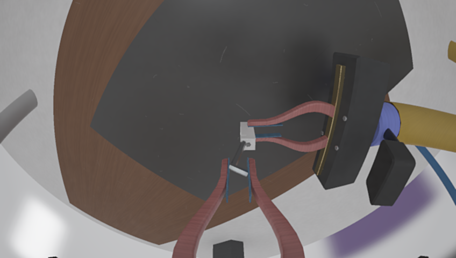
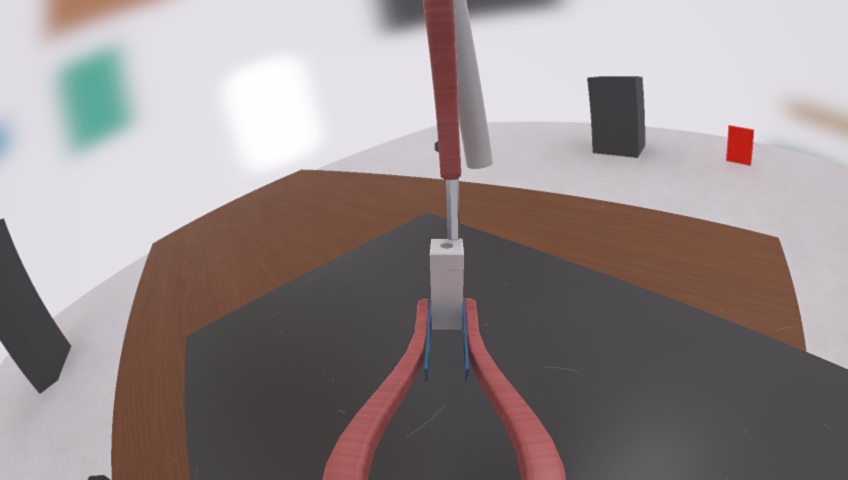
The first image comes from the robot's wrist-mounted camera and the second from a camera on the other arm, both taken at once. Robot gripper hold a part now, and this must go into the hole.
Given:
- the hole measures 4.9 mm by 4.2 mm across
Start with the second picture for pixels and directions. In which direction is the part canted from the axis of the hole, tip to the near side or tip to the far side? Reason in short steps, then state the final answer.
If it were straight, the part would be seen about 65° from end-on
It's seen about 80° from end-on
Its rear end leans 80 - 65 = 15° to the far side, so its tip points to the near side
So: near side

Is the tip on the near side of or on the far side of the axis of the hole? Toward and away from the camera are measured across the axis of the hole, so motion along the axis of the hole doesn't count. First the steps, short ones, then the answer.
The second picture: tip at (453, 239), hole at (446, 245)
The first picture: tip at (243, 142), hole at (248, 144)
Let g be the gap along the axis, d the offset away from the second picture's camera, and s the offset to the right in the second picture
s ≈ 2.4 mm
In the second picture it looks 2.2 mm out along the axis: 0.9 g + 0.44 d - 0.01 s = 2.2
In the first picture it looks -3.4 mm across the axis (right is positive): -0.99 d + 0.12 s = -3.4
Solving: g = 0.6 mm, d = 3.7 mm
So: far side

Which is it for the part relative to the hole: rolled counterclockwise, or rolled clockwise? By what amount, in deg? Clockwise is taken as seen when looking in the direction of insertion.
Unclear from this view: somewhere between 41° clockwise and 4° clockwise. I'd look again from closer, or from another side.
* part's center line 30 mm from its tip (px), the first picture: (233, 166)
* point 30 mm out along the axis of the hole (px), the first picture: (250, 168)
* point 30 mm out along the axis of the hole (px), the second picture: (445, 157)
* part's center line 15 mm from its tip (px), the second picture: (452, 196)
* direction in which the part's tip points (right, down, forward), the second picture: [0.03, 0.99, 0.15]
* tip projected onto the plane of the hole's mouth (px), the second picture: (453, 240)
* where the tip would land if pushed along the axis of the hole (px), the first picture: (243, 142)
